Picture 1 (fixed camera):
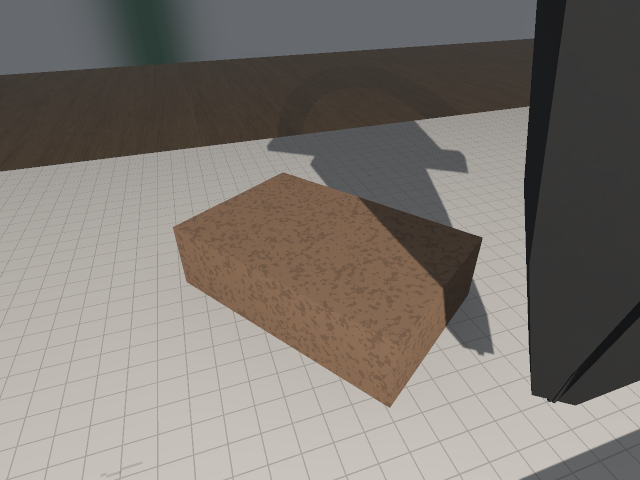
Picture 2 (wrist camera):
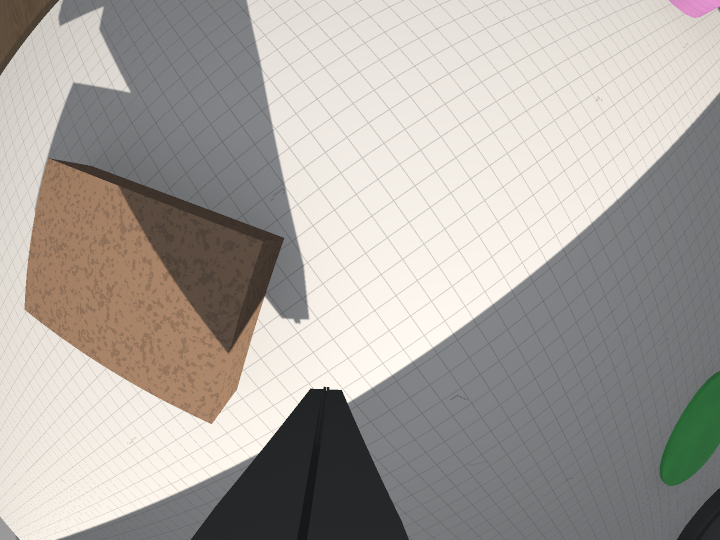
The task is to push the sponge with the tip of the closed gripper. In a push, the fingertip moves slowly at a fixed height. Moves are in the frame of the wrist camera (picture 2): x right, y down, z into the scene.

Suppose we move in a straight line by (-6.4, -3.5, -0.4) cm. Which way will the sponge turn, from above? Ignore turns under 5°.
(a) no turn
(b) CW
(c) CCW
a

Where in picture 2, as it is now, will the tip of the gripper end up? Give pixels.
(150, 300)

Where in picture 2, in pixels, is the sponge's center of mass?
(131, 277)

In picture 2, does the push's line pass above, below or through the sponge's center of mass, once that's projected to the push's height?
Through it

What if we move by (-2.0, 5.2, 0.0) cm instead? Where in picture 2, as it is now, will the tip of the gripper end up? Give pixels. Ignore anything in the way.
(283, 514)

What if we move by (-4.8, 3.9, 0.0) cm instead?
(212, 480)
